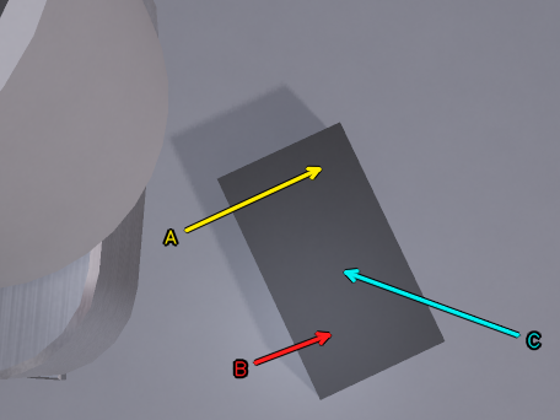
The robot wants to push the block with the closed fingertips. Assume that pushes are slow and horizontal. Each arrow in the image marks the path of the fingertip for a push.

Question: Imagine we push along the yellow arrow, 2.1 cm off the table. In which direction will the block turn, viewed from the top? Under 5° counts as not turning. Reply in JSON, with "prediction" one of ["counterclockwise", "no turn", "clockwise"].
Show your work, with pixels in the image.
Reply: The push goes from (186, 230) to (318, 169).
In the image, it goes mostly right.
The center of mass is at (329, 263).
The push's line passes above the center of mass.
Pushing right, above the center of mass, turns it clockwise.
Answer: {"prediction": "clockwise"}
